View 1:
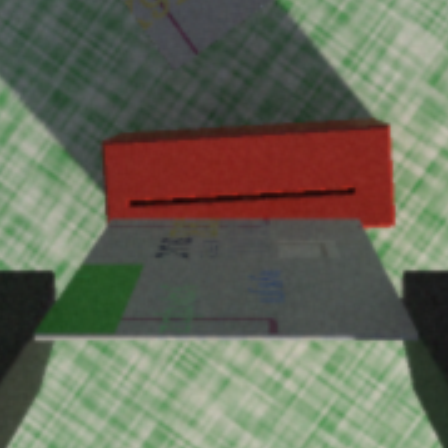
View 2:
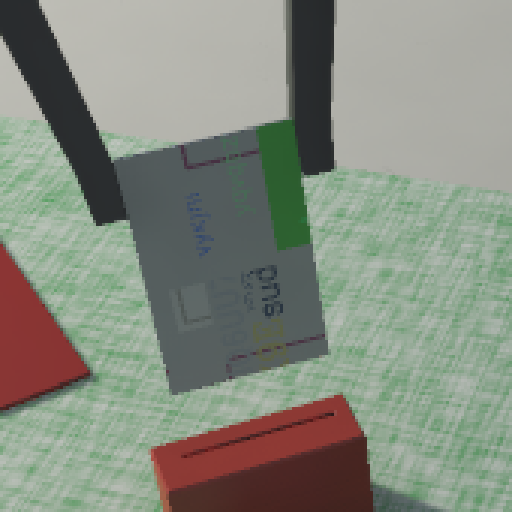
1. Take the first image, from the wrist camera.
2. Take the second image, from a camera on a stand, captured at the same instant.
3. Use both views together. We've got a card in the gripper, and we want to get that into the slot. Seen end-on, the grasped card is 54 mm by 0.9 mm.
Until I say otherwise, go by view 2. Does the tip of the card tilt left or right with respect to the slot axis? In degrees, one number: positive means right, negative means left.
1
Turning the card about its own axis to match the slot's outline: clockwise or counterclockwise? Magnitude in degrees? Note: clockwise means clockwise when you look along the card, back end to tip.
Counterclockwise, 3°
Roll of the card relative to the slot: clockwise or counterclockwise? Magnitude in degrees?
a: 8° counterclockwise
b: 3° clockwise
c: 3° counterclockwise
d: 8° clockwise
b
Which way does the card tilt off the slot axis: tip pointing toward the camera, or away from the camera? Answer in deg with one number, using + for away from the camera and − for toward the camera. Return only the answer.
-3
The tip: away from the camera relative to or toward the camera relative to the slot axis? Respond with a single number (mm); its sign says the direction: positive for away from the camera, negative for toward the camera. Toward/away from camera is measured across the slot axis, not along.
2.4
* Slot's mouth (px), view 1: (241, 197)
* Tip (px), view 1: (235, 220)
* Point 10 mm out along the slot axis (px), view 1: (239, 202)
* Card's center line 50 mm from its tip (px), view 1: (231, 275)
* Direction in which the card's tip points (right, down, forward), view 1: [0.00, -0.09, 1.00]
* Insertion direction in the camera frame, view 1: [0.02, -0.03, 1.00]
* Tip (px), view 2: (250, 374)
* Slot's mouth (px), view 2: (259, 433)
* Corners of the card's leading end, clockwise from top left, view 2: (174, 393), (325, 355), (325, 356), (175, 394)
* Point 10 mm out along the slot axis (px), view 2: (256, 411)
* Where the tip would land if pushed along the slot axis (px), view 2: (259, 429)
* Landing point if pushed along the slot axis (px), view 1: (238, 207)
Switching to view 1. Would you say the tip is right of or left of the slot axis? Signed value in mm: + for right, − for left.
-0.5
